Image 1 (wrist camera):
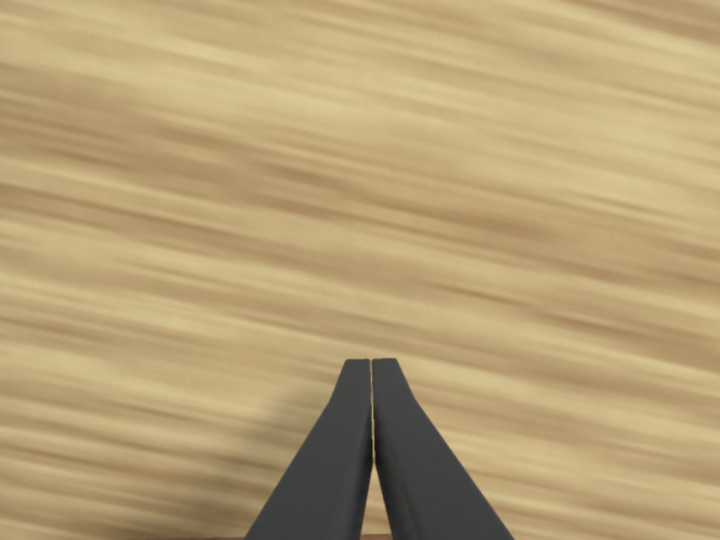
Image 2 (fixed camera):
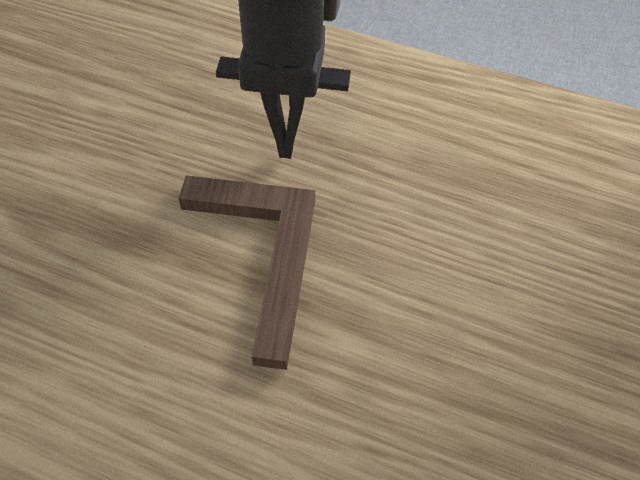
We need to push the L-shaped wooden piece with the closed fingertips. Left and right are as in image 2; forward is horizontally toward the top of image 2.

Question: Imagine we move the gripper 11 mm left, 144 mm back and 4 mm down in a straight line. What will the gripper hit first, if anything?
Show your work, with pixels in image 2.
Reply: Path of the gripper's tip: (286, 152) to (263, 313)
Height above the table: 9 mm to 5 mm
After 33 mm, a finger hits the L-shaped wooden piece at (278, 186).
Answer: The L-shaped wooden piece
